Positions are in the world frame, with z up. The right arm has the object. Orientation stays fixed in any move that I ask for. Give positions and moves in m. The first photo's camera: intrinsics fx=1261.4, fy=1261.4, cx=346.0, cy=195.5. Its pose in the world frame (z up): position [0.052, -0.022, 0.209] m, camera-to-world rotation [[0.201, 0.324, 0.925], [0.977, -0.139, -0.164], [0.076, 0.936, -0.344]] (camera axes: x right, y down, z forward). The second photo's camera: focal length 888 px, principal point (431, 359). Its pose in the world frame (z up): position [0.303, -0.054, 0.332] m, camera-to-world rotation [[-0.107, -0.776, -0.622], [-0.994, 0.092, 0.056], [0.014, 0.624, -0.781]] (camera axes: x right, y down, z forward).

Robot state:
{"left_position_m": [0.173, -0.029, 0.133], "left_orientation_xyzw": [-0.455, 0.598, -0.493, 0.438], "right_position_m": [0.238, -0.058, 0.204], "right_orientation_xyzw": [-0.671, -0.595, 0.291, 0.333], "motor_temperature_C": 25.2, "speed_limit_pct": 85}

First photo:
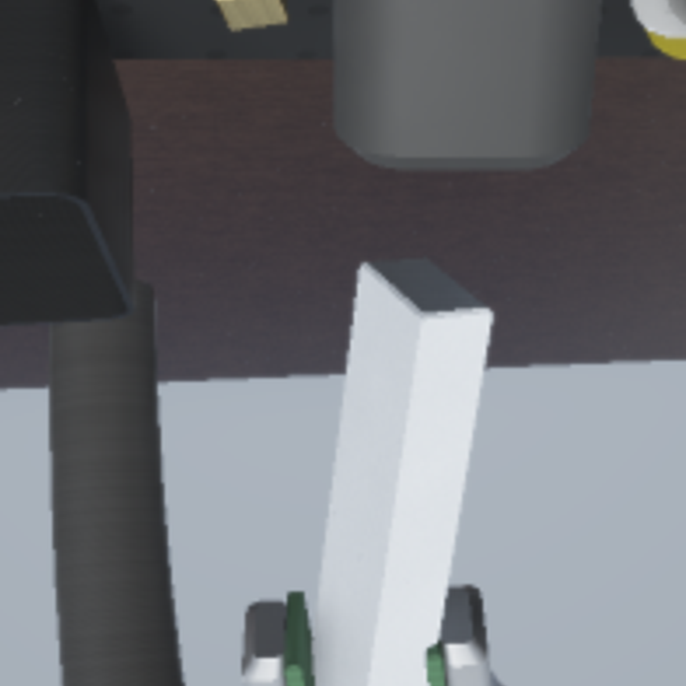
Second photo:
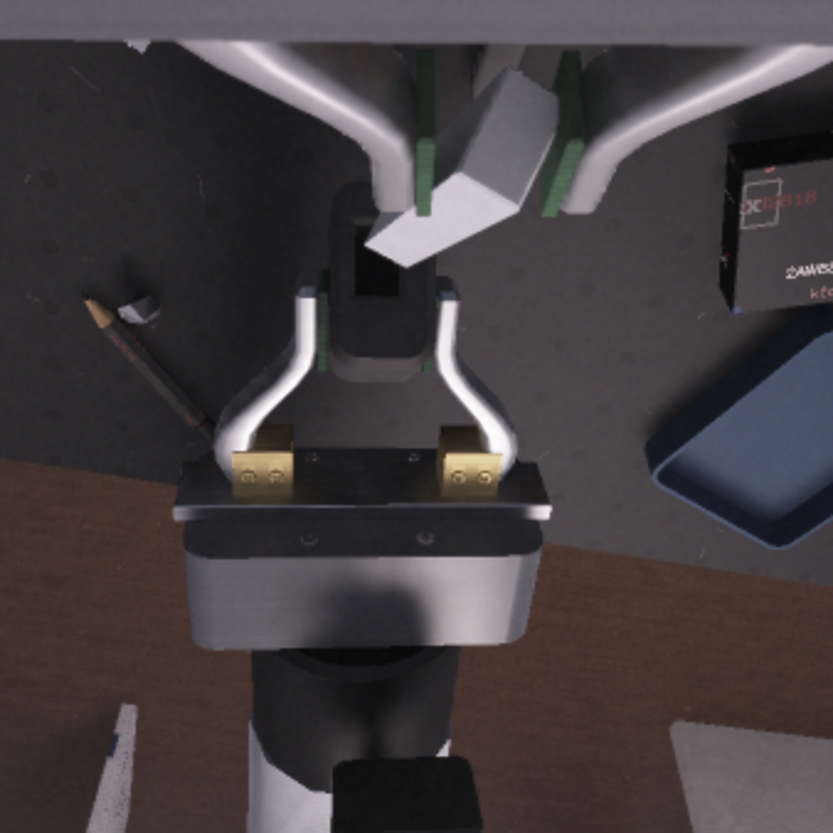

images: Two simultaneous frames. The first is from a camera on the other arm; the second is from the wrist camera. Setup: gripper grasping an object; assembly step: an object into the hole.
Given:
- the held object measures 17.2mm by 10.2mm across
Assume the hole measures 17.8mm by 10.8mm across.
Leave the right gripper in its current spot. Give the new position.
[0.238, -0.058, 0.204]
